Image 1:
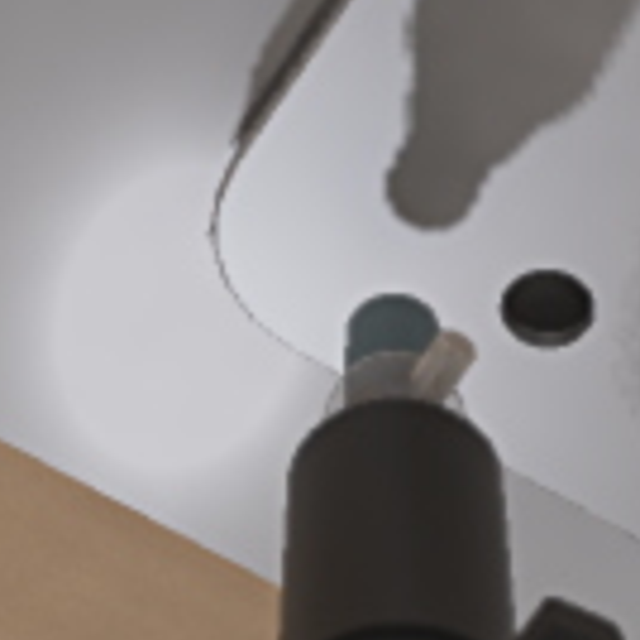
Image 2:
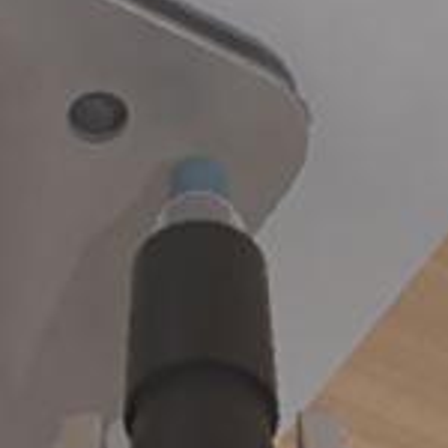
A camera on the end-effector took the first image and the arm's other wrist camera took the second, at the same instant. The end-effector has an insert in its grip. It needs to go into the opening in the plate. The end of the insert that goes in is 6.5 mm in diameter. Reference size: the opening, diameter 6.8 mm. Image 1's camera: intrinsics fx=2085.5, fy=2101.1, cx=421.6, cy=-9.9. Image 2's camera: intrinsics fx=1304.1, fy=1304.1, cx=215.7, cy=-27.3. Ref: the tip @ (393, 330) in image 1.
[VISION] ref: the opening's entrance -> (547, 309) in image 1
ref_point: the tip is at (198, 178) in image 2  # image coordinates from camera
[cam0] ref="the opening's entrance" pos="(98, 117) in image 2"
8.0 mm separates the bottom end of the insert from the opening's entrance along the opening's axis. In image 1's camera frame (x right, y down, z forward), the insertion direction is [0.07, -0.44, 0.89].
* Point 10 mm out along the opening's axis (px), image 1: (545, 396)
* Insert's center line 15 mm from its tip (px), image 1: (395, 476)
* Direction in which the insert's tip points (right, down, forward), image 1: [-0.02, -0.44, 0.90]
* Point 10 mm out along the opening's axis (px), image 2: (100, 169)
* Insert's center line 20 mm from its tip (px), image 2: (199, 303)
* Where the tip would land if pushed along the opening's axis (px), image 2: (191, 137)
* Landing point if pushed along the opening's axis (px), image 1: (402, 264)
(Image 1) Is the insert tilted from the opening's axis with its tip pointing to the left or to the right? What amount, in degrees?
Left, 5.0°
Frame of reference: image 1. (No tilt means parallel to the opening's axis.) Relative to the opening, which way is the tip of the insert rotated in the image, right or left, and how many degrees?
Left, 5.0 degrees
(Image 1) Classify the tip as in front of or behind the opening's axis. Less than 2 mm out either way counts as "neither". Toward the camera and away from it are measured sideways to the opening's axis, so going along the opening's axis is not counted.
In front
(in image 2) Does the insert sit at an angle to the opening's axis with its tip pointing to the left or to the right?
Right
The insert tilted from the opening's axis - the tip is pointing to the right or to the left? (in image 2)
Right
